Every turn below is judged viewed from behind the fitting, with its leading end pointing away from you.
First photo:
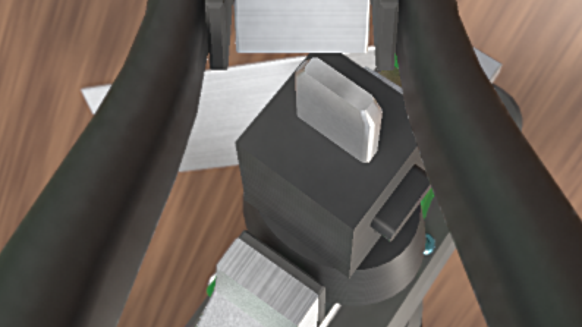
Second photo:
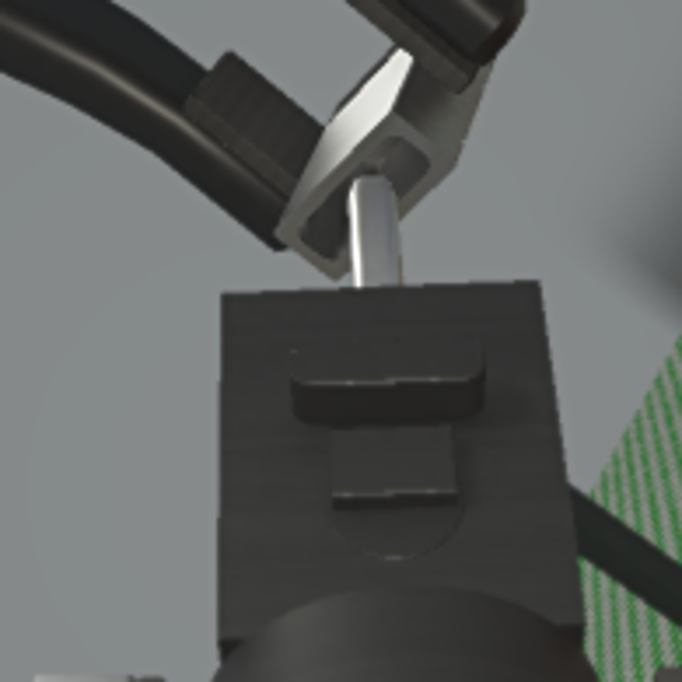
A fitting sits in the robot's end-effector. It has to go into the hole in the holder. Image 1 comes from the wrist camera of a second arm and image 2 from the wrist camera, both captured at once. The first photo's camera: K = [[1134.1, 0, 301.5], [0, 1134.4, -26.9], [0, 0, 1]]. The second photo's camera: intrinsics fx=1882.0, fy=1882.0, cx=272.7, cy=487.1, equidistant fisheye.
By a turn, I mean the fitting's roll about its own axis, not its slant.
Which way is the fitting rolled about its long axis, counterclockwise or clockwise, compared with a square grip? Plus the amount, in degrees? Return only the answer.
Counterclockwise, 2°
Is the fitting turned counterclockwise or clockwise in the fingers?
Counterclockwise
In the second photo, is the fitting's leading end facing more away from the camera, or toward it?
Away
